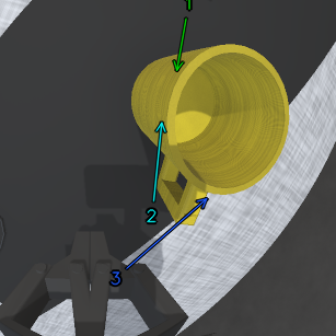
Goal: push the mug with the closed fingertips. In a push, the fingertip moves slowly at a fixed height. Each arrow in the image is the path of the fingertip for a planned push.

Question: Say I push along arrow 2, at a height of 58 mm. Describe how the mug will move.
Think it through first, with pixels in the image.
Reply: The push goes from (153, 201) to (161, 122).
In the image, it goes mostly up.
The center of mass is at (193, 118). Projected to the push's height, it's at (210, 126).
The push's line passes left of the center of mass.
Pushing up, left of the center of mass, turns it clockwise.
Answer: It slides, and turns clockwise by about 20° (seen from above).
